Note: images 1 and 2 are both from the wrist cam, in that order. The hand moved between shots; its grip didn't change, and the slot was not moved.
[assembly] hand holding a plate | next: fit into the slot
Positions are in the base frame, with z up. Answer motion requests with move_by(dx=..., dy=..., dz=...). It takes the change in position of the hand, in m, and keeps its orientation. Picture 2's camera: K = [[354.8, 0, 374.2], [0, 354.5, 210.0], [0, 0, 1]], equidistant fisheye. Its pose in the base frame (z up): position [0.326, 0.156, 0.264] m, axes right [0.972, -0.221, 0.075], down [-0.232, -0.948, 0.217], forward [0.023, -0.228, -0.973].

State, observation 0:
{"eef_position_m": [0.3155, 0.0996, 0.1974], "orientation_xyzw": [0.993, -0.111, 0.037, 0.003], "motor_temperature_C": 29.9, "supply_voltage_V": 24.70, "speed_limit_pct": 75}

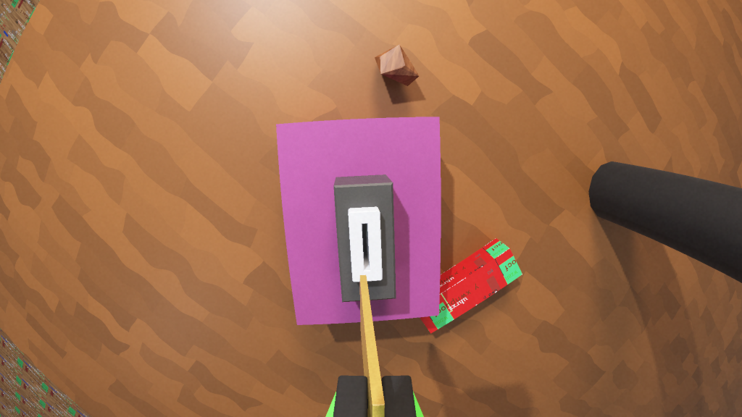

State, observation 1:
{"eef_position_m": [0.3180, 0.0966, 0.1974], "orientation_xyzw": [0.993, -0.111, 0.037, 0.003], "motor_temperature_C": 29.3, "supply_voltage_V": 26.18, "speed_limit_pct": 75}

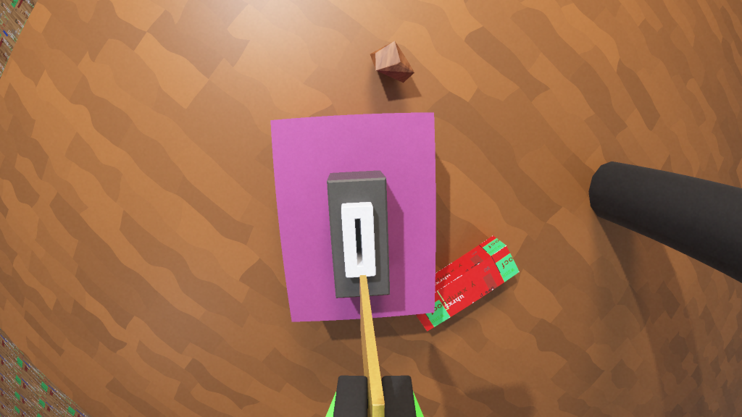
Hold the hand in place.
move_by(dx=0.0000, dy=0.0000, dz=0.0000)
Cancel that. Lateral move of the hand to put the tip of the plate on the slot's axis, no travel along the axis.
move_by(dx=0.0020, dy=0.0088, dz=0.0000)
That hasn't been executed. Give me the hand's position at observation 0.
[0.3155, 0.0996, 0.1974]
